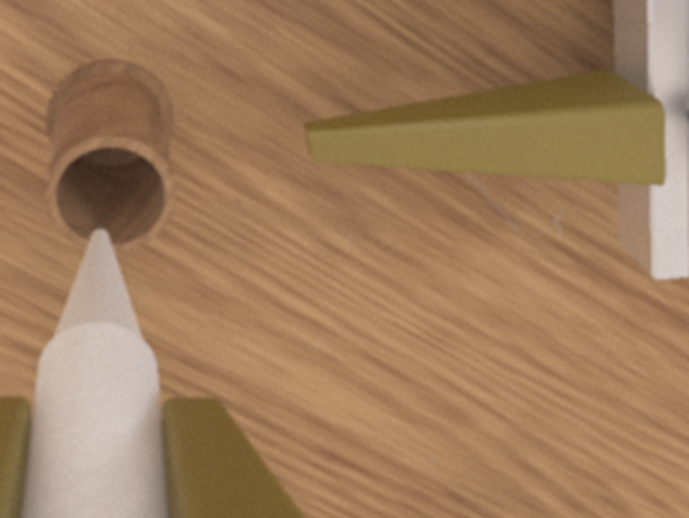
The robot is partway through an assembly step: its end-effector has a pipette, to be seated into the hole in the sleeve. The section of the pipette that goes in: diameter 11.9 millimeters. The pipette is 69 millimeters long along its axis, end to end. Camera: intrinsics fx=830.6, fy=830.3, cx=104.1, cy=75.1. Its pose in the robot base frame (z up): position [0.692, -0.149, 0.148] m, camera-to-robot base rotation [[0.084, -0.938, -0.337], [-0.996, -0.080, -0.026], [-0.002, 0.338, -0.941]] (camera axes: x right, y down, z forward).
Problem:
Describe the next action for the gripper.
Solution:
It's lined up and straight, so slide it straight in.
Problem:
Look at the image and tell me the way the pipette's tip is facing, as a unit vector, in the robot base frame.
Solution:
[0.00, 0.00, -1.00]
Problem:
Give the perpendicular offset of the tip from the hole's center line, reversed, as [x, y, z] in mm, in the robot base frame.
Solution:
[1.6, -1.5, 0.0]
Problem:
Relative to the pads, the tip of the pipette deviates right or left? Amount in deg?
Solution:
0 degrees
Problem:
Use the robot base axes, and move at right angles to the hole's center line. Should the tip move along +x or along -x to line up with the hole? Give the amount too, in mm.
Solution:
2 mm +x
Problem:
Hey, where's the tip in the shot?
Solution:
(100, 236)
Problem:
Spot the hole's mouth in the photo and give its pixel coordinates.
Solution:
(110, 197)
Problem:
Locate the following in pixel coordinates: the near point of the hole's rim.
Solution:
(111, 146)
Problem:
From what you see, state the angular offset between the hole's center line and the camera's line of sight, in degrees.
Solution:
28
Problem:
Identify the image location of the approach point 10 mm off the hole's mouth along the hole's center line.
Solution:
(111, 229)
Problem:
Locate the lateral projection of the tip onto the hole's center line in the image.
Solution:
(111, 227)
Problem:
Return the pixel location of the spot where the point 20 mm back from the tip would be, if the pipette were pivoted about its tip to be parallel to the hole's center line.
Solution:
(98, 319)
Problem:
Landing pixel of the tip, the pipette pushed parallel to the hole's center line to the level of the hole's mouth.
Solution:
(100, 205)
